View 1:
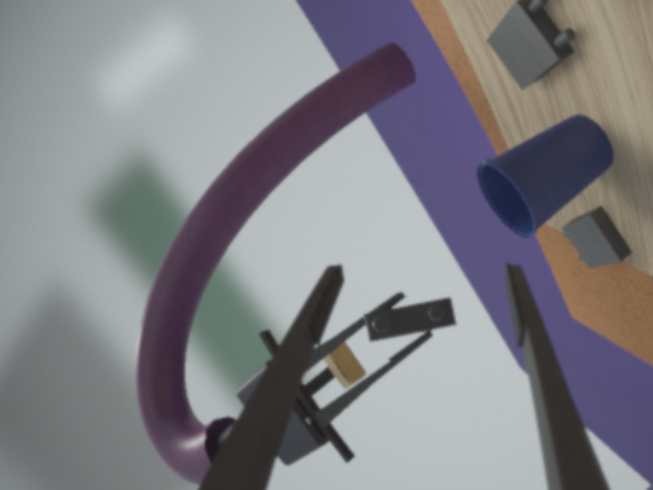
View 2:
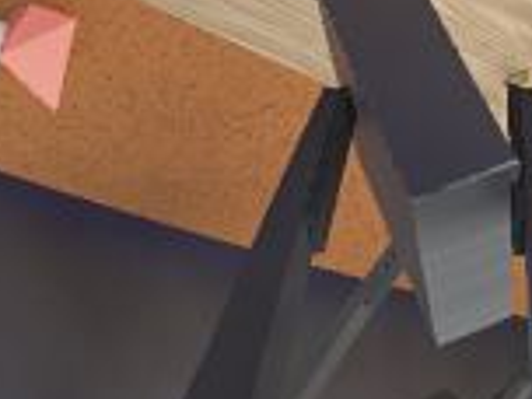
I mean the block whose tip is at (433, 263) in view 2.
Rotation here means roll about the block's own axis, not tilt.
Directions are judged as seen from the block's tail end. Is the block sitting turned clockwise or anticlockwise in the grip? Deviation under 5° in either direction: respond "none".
anticlockwise
